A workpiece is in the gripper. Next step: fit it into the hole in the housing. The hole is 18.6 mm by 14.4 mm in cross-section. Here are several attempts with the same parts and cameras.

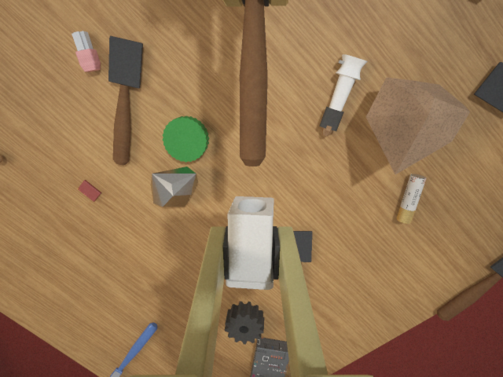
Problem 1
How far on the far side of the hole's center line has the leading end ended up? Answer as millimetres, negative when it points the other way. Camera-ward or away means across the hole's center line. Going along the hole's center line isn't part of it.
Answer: 0.0
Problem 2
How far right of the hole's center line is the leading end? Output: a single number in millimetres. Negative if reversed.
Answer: 0.0
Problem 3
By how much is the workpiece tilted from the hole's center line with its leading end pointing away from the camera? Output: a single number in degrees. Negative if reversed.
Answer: 0.0
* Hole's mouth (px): (252, 205)

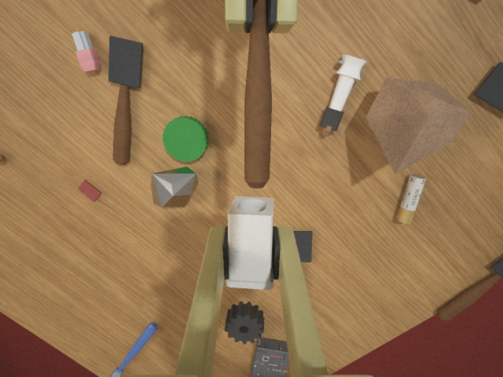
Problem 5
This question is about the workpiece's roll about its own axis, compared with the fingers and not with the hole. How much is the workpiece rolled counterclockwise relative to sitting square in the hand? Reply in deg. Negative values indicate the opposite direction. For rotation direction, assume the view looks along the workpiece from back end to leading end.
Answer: -9.3
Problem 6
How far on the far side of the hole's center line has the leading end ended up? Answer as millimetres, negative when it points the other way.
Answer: -0.2
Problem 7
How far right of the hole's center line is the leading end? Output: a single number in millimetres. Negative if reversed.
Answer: 2.2
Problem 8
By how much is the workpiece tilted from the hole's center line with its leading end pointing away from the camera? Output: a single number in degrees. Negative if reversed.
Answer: 0.4
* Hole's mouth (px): (252, 205)

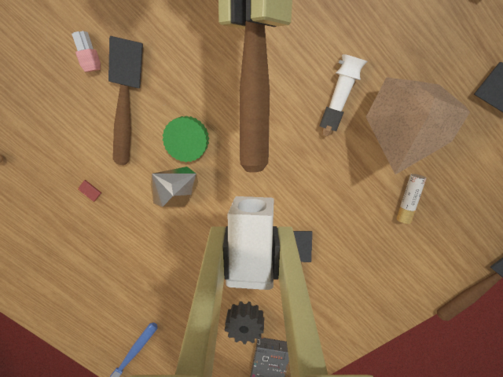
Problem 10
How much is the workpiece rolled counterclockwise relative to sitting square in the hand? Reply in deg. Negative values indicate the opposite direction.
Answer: -0.3
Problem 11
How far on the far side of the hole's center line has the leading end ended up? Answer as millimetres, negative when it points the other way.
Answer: 10.2
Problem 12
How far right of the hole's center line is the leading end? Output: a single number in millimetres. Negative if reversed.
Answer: 0.8
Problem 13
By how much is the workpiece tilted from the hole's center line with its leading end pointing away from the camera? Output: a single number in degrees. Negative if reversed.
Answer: -4.0
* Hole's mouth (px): (252, 205)

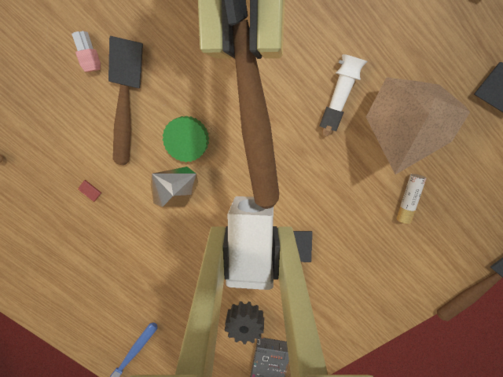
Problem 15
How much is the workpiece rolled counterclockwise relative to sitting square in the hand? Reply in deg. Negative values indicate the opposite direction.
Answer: 1.1
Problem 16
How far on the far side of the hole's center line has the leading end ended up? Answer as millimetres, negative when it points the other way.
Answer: -0.3
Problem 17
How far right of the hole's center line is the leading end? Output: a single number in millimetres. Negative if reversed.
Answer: 7.9
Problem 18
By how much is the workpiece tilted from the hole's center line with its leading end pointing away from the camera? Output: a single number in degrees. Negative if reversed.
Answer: 15.4
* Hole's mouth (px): (252, 205)

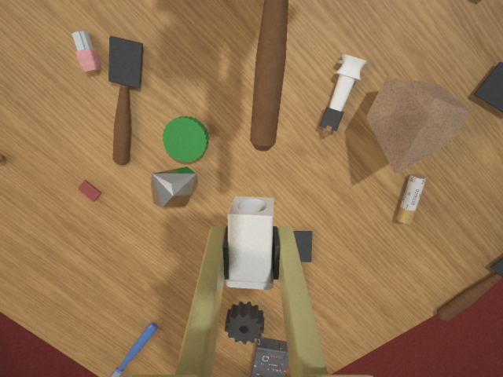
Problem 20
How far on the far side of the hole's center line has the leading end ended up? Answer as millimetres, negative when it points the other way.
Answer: 2.6
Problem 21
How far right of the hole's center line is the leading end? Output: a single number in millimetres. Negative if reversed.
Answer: 4.5
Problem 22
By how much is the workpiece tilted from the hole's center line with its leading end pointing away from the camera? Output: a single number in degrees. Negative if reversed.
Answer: 13.6
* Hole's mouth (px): (252, 205)

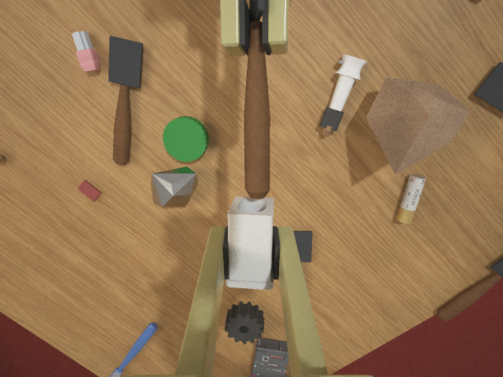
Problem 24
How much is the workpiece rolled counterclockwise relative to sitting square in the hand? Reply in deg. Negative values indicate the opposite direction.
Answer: 14.8
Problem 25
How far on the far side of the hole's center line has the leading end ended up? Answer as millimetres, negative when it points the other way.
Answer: 1.9
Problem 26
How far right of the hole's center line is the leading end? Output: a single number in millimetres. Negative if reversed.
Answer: 2.4
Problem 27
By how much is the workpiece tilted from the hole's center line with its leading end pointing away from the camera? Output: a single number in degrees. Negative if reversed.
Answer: -5.8
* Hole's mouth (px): (252, 205)

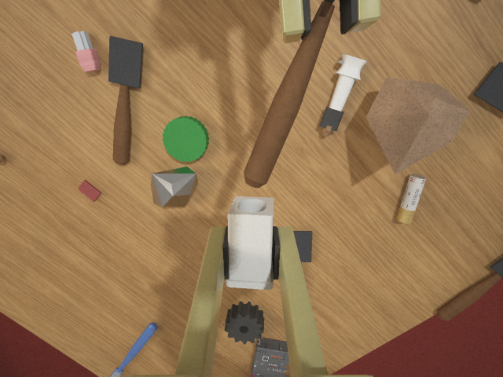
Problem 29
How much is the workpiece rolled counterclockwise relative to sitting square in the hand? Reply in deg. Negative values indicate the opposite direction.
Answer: 2.6
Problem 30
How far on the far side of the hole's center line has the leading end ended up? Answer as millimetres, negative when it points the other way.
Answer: -3.2
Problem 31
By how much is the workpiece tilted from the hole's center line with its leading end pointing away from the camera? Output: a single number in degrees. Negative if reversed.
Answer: 1.8
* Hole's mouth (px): (252, 205)

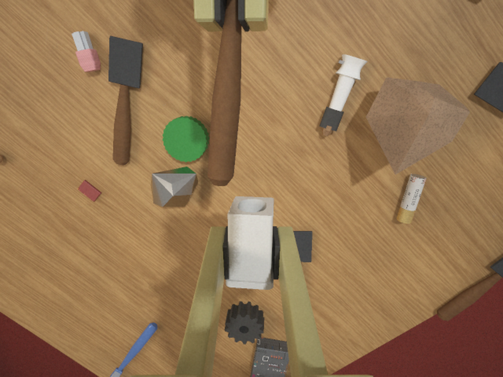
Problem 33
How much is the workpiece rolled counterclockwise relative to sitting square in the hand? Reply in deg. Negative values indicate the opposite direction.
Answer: 0.0
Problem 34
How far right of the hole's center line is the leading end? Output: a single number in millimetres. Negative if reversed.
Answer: -16.0
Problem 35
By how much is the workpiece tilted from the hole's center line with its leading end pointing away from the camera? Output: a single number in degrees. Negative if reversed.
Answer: 0.5
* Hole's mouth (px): (252, 205)
